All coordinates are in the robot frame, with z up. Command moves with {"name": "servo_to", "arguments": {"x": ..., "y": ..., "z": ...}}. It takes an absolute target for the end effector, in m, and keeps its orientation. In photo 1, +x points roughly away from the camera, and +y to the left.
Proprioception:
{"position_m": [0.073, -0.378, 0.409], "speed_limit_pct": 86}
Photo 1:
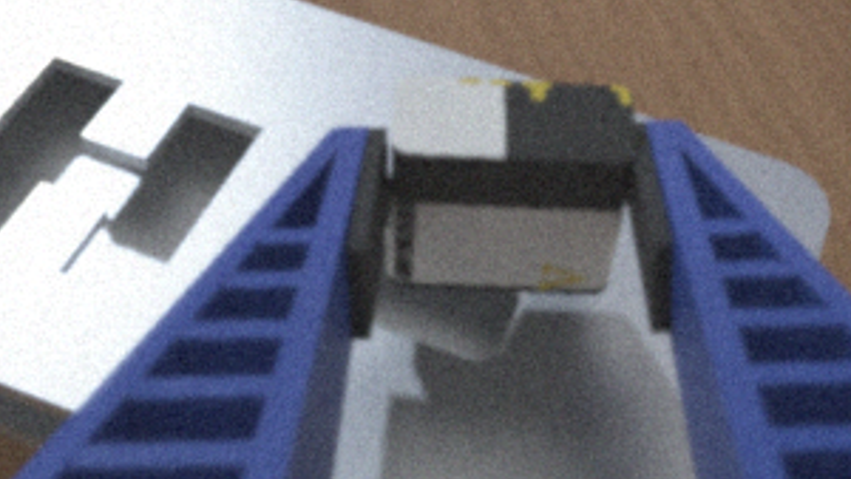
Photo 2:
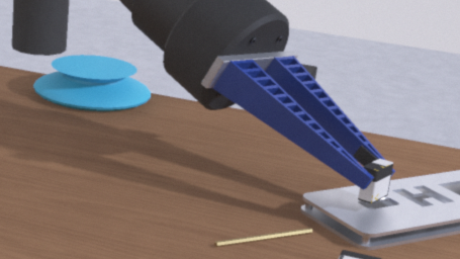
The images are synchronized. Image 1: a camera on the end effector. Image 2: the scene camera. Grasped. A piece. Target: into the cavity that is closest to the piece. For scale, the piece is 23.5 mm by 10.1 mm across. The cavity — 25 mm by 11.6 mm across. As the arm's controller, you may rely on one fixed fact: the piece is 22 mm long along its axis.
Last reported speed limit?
86%
